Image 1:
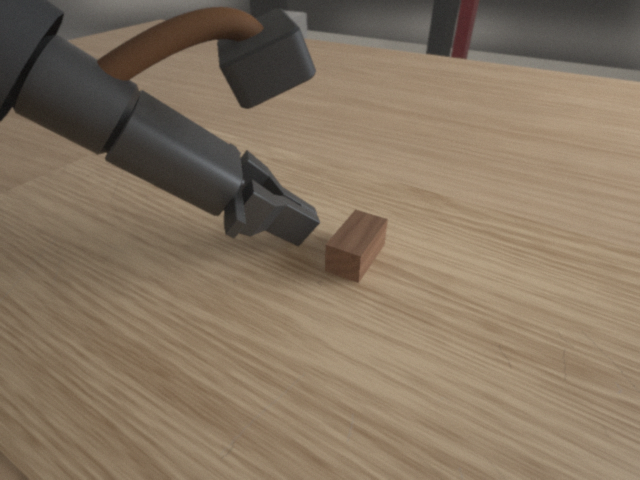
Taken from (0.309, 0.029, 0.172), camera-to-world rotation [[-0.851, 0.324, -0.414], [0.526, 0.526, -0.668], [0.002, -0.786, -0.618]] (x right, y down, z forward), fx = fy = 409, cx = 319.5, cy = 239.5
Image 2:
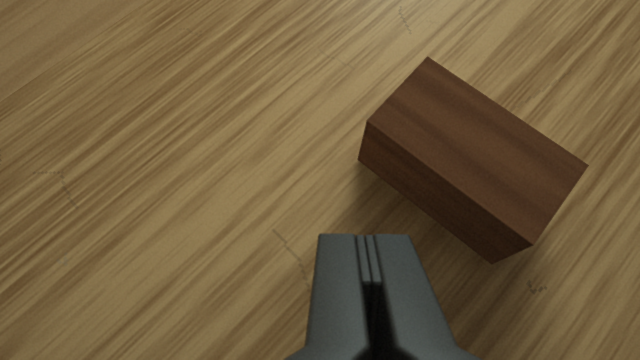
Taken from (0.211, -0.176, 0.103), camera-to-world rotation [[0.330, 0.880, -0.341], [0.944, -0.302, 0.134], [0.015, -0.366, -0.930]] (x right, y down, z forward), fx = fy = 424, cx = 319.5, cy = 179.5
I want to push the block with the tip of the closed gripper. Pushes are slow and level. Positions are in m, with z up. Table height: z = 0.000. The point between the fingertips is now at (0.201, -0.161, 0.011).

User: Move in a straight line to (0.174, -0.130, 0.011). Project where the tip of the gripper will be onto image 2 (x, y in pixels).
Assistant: (441, 129)

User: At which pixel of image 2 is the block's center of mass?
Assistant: (460, 162)

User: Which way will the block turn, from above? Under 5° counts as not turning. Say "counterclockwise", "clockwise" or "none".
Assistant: clockwise

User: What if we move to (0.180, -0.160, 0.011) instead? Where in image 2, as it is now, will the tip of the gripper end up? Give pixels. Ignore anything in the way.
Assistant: (332, 188)
